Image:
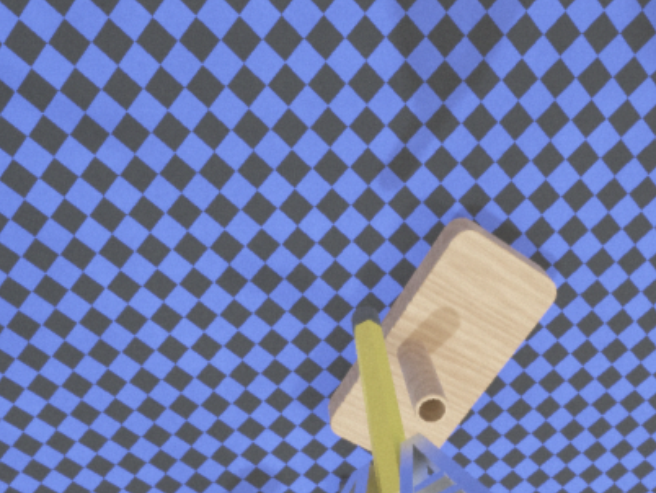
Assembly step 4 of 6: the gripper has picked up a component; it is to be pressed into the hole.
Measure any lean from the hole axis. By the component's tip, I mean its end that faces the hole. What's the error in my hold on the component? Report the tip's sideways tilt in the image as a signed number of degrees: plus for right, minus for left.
2°
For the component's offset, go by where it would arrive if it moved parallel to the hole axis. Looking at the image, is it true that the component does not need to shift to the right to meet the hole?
No
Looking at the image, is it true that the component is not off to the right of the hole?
Yes
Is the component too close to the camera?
Yes.
